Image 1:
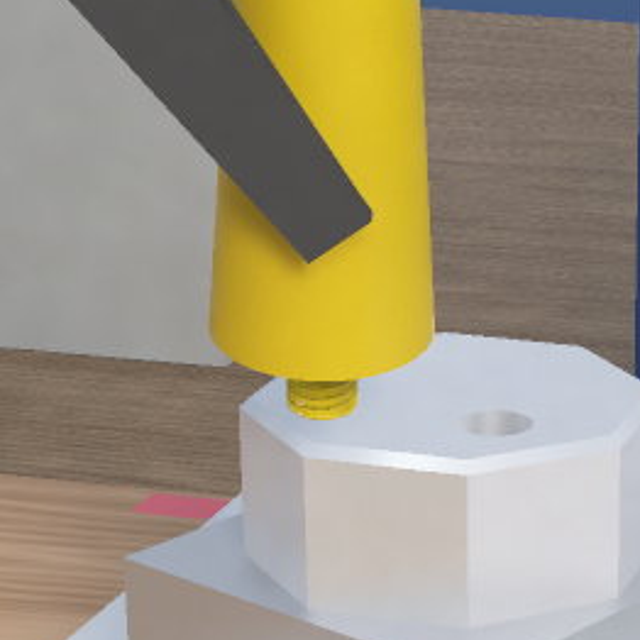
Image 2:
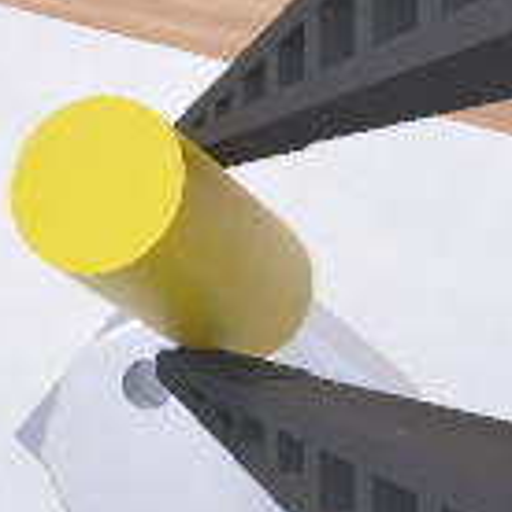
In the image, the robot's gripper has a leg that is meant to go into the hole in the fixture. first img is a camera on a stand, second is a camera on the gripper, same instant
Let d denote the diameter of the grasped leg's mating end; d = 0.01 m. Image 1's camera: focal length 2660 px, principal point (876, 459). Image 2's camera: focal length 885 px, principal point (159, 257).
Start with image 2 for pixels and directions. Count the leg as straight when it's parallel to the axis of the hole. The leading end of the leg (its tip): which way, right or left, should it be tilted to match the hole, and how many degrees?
Left, 3°

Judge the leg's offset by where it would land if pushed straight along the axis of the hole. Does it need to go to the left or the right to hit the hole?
left

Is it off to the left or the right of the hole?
right

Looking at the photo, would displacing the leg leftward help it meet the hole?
Yes

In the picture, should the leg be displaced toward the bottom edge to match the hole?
Yes

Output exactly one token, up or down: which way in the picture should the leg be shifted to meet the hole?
down

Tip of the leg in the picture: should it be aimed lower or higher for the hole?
higher

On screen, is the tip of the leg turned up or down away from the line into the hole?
down

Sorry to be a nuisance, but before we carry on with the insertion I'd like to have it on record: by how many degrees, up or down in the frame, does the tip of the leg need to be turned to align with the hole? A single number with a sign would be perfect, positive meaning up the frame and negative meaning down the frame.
+12°
